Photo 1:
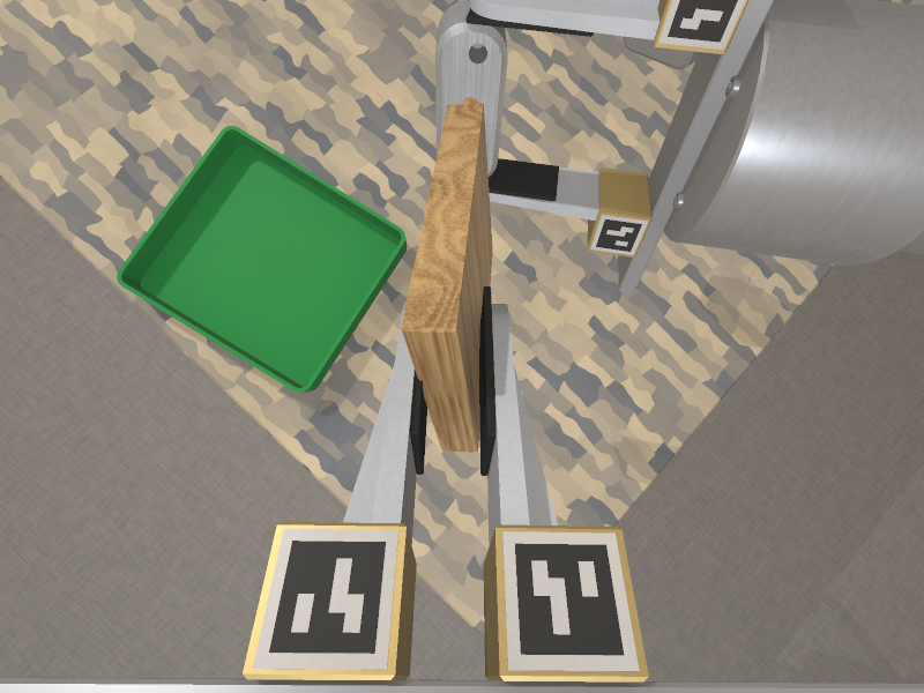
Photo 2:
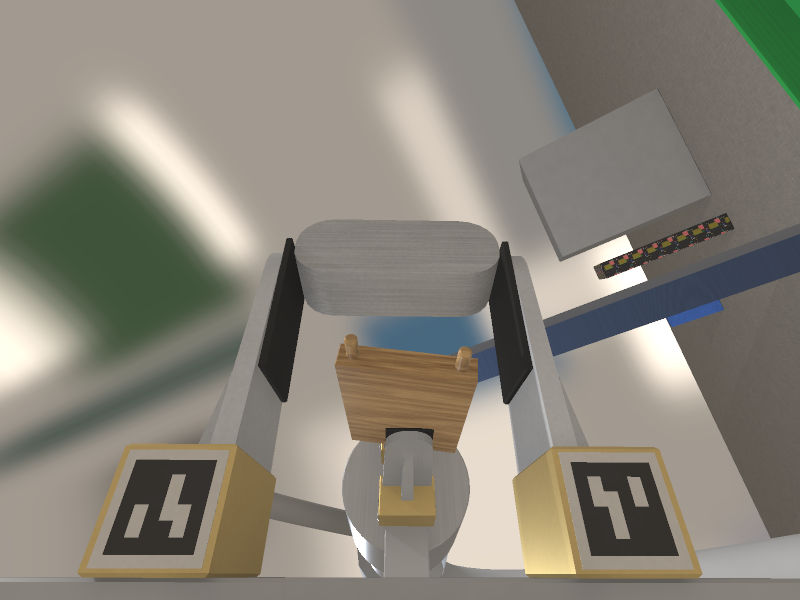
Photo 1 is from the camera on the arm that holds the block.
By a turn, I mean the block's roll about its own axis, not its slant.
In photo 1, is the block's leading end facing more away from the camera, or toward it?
away

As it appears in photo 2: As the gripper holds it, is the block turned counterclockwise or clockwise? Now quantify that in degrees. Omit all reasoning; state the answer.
clockwise, 7°

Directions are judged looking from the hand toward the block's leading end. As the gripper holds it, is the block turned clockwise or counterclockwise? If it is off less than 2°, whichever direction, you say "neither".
counterclockwise

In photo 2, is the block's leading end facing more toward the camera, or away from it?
toward
